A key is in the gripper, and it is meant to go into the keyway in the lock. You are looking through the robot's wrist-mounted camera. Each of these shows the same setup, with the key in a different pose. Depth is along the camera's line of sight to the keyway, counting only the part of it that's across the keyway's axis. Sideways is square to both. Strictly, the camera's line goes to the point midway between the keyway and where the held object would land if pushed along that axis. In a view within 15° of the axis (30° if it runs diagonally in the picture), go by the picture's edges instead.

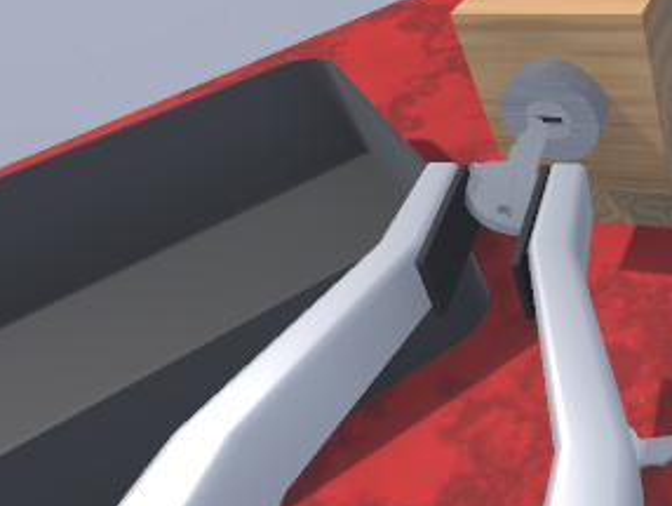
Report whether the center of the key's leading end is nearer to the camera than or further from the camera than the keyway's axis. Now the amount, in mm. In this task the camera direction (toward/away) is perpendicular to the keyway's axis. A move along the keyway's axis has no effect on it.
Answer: 1 mm nearer
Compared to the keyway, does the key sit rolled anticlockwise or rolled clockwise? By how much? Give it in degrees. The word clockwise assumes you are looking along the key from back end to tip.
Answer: 34° clockwise
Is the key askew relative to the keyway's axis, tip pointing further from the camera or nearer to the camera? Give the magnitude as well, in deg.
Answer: 6° further
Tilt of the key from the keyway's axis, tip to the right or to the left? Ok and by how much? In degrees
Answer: 9° left
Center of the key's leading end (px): [536, 120]
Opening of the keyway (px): [548, 120]
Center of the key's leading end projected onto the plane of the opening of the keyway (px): [540, 113]
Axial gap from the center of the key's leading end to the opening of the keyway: 3 mm

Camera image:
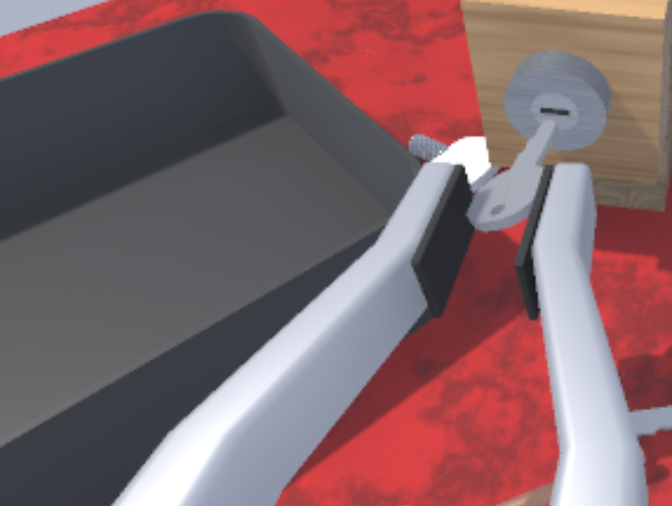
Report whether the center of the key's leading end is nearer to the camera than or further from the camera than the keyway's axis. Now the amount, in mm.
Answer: 2 mm nearer
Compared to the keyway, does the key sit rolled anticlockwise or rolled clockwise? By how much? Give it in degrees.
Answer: 24° anticlockwise
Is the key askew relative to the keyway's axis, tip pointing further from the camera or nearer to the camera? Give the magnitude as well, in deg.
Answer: 3° further
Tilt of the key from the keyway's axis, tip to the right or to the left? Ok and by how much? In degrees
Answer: 5° right
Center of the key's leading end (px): [548, 123]
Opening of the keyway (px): [555, 111]
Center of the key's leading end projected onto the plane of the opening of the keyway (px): [554, 106]
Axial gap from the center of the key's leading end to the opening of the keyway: 8 mm

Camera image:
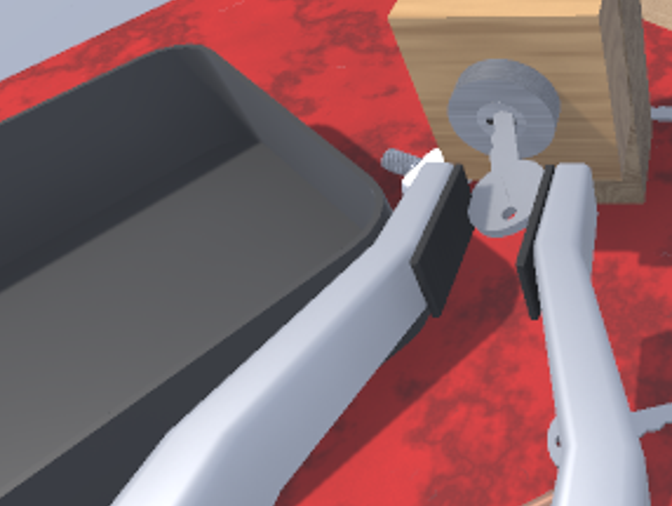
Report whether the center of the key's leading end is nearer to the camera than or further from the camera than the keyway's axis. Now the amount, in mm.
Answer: 3 mm nearer
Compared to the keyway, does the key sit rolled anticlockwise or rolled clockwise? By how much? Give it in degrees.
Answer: 16° anticlockwise
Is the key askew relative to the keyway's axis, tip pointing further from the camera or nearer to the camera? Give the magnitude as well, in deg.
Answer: 8° further
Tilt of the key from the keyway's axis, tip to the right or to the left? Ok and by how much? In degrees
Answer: 16° left
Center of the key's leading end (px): [499, 114]
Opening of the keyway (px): [501, 121]
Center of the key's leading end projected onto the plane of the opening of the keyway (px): [499, 113]
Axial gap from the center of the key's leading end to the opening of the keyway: 1 mm

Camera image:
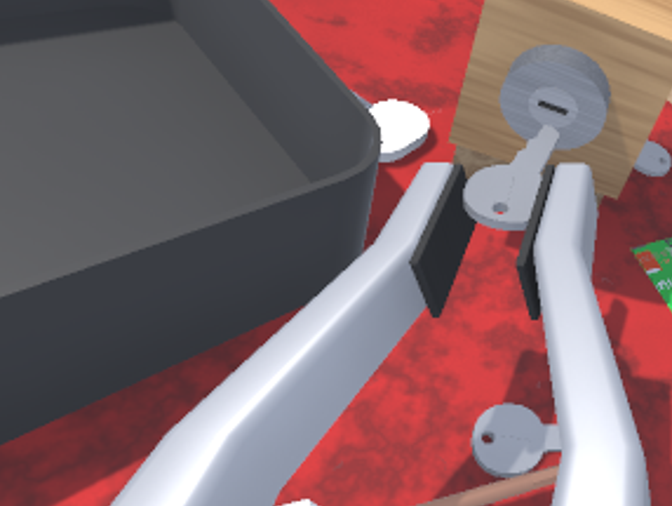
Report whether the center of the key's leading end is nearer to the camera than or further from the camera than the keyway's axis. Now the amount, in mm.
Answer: 5 mm further
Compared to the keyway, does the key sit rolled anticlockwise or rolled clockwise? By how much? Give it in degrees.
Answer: 11° anticlockwise
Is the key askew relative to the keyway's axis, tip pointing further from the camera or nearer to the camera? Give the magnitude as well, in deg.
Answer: 2° further
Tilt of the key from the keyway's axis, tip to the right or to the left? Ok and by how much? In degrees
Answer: 7° right
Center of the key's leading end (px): [548, 128]
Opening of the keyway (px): [553, 107]
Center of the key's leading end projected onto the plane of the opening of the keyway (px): [550, 121]
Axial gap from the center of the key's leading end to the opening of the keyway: 3 mm

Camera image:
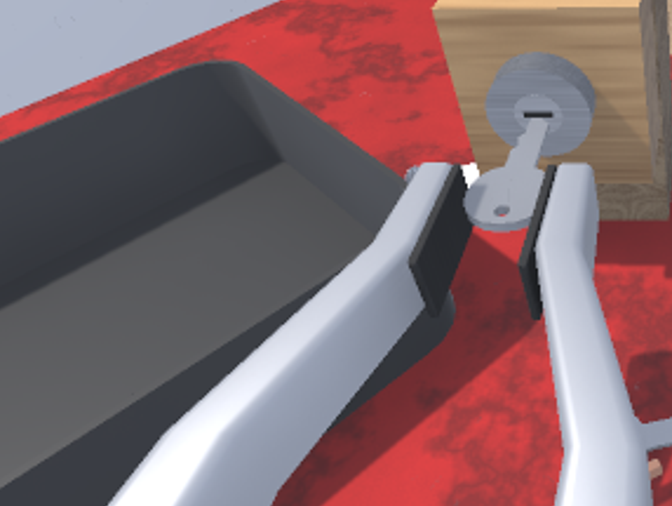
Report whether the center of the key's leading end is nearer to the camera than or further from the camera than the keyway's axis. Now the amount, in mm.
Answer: 0 mm
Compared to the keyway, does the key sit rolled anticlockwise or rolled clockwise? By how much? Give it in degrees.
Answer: 0°
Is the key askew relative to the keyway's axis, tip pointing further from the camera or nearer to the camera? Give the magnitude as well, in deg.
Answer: 0°
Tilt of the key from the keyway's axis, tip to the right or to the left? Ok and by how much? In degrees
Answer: 0°
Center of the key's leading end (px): [536, 120]
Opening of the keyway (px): [538, 114]
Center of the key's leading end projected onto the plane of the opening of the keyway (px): [538, 114]
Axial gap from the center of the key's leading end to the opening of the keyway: 3 mm

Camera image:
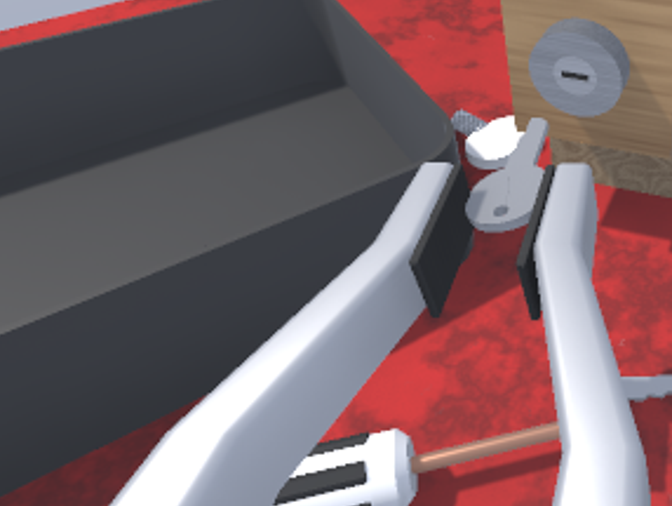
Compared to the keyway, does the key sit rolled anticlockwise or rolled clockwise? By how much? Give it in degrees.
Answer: 15° anticlockwise
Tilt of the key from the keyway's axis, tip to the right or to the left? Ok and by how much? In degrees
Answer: 8° left
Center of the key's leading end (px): [536, 120]
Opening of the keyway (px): [575, 76]
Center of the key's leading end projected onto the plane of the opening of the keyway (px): [566, 73]
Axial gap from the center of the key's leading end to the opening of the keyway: 26 mm

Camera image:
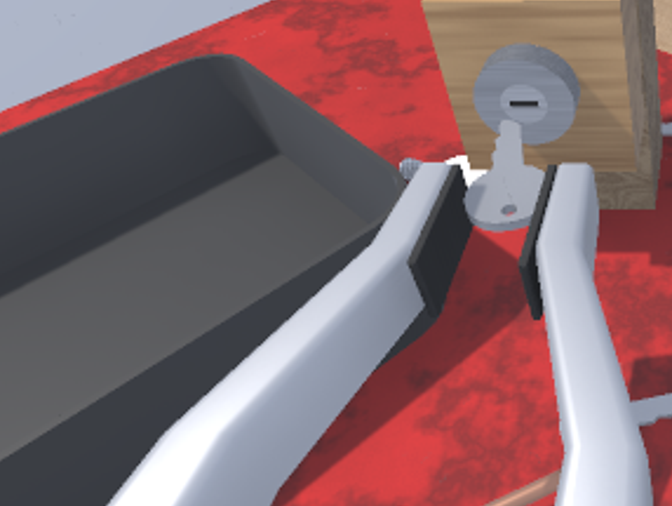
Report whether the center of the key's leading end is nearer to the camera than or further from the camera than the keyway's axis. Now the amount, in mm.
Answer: 0 mm
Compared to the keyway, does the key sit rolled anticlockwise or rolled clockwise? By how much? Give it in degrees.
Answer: 0°
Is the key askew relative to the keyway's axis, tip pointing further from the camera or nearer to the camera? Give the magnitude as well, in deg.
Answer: 8° further
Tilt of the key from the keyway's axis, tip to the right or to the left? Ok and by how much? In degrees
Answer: 14° left
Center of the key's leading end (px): [505, 122]
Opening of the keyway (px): [524, 104]
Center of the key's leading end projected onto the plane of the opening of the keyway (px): [514, 99]
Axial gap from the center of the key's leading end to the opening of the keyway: 12 mm

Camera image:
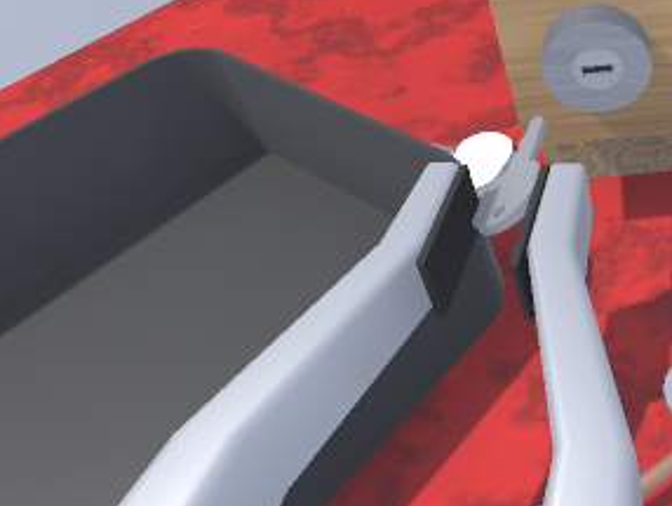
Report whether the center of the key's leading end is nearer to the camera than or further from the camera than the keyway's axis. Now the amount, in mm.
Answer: 15 mm further
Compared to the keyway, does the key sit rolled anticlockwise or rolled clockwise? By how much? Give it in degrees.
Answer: 32° anticlockwise
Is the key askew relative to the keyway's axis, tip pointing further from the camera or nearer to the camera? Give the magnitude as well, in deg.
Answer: 2° further
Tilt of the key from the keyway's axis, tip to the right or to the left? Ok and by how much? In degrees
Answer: 10° right
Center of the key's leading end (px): [536, 120]
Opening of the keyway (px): [597, 69]
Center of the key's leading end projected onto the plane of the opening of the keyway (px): [537, 109]
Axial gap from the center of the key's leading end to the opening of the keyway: 5 mm
